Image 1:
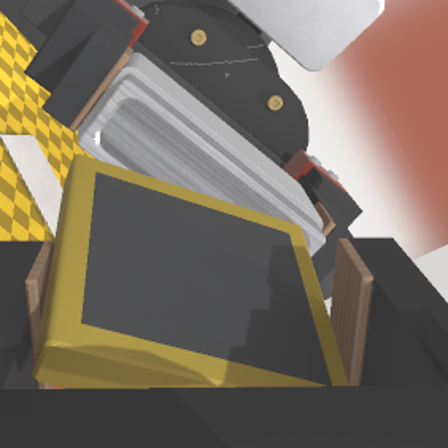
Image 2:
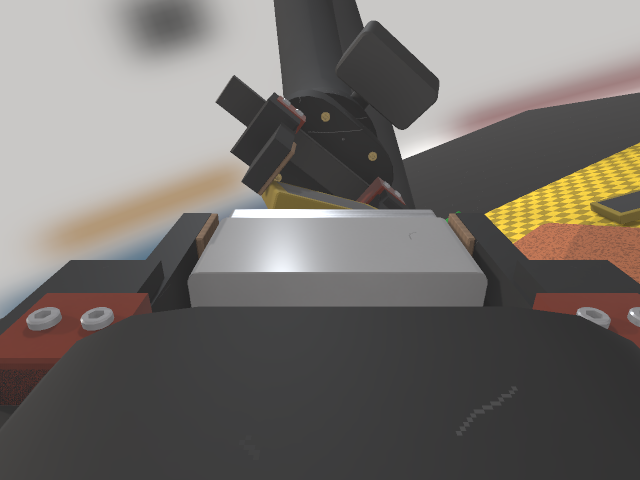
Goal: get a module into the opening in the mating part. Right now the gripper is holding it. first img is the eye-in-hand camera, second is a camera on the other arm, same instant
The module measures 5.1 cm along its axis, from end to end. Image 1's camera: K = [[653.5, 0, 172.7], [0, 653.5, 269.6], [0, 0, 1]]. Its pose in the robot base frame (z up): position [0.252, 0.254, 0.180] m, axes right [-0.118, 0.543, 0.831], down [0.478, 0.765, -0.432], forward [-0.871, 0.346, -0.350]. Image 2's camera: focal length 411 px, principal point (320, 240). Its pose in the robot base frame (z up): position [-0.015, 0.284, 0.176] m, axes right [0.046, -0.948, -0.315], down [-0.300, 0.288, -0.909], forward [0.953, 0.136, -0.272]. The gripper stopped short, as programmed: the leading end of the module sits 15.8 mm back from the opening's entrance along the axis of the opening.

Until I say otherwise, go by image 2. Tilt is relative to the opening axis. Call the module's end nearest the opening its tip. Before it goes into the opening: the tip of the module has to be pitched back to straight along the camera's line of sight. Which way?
Away from the lens

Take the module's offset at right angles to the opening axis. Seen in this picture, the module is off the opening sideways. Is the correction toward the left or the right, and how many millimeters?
Toward the left, 5.0 mm

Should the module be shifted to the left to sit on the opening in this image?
Yes

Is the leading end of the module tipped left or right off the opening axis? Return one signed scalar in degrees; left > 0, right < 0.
-13

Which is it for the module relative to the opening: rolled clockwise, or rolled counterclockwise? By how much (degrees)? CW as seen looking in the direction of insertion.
17° counterclockwise

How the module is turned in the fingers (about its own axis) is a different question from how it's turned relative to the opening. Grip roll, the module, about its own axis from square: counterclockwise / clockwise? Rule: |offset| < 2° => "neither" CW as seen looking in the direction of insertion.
clockwise

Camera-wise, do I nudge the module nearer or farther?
nearer
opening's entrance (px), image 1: (206, 193)
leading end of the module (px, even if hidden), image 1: (186, 206)
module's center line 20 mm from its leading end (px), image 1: (192, 268)
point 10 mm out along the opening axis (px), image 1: (208, 207)
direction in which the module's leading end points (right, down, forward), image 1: [-0.04, -0.65, 0.76]
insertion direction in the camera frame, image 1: [0.00, -0.41, 0.91]
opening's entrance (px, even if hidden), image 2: (332, 237)
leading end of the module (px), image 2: (345, 221)
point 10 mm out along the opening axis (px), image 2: (331, 224)
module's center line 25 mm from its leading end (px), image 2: (329, 210)
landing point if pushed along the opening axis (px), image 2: (348, 241)
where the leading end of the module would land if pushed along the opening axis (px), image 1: (185, 185)

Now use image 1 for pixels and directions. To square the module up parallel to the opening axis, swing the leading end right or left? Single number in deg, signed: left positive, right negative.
0

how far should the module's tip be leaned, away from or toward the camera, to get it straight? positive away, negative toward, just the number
+16°

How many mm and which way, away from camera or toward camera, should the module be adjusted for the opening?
2.7 mm away from the camera.
